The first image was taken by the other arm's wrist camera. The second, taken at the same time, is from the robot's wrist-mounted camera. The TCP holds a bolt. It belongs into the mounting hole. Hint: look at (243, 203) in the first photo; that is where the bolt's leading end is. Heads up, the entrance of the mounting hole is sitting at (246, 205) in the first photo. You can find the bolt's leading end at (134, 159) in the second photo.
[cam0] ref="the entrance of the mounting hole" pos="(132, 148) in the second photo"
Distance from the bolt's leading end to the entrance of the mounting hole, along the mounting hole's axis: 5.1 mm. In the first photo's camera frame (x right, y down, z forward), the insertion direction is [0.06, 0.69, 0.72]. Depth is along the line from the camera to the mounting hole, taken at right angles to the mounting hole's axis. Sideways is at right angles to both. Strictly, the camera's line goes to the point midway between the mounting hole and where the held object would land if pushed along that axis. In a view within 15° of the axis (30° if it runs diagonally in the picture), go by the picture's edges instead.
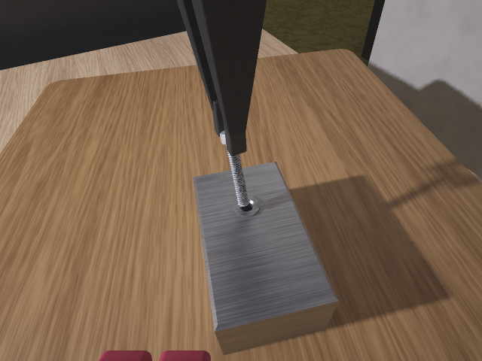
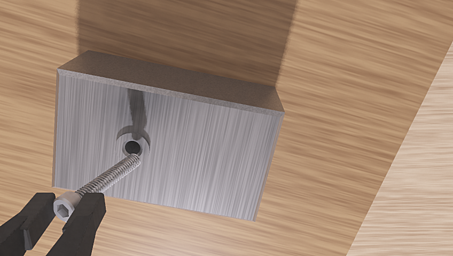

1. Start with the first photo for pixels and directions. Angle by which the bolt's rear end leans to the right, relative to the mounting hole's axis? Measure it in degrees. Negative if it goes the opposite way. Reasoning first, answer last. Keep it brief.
Tip at (243, 203)
20 mm back along its center line: (237, 171)
If it were straight, that would be at (241, 178)
The difference has a component of 4.4 px to the left
At about 1.98 px/mm, that's 4.4 / 1.98 = 2.2 mm
Its rear end leans asin(2.2 / 20) = 6° that way, so its tip points to the right
Final answer: -6
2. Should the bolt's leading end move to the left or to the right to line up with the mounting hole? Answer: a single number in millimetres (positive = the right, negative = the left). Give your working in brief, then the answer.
Tip at (243, 203), mounting hole at (246, 205)
Gap along the axis ≈ 5.1 mm
Pushed straight in, it lands at (244, 209)
Its miss has a component of 3.0 px to the left
Scale that way ≈ 1.78 px/mm
Offset = 3.0 / 1.78 = 1.7 mm
Final answer: 1.7
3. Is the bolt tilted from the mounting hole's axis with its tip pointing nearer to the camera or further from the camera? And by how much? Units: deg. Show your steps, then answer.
If it were straight, the bolt would be seen about 39° from end-on
It's seen about 60° from end-on
Its rear end leans 60 - 39 = 21° further from the camera, so its tip points nearer to the camera
Final answer: nearer, 21°
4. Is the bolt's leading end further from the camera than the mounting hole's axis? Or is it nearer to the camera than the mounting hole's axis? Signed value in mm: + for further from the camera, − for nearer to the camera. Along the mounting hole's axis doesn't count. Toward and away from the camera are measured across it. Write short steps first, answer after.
The first photo: tip at (243, 203), mounting hole at (246, 205)
The second photo: tip at (134, 159), mounting hole at (132, 148)
Let g be the gap along the axis, d the offset away from the first photo's camera, and s the offset to the right in the first photo
s ≈ -1.7 mm
In the first photo it looks 0.9 mm out along the axis: 0.63 g + 0.78 d + 0.01 s = 0.9
In the second photo it looks 3.1 mm across the axis (right is positive): -0.99 d - 0.15 s = 3.1
Solving: g = 5.0 mm, d = -2.9 mm
Final answer: -2.9
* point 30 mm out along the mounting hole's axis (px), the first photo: (244, 167)
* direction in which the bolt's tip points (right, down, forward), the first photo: [0.18, 0.88, 0.44]
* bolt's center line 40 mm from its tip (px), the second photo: (65, 208)
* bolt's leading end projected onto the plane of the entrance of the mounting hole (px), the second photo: (137, 154)
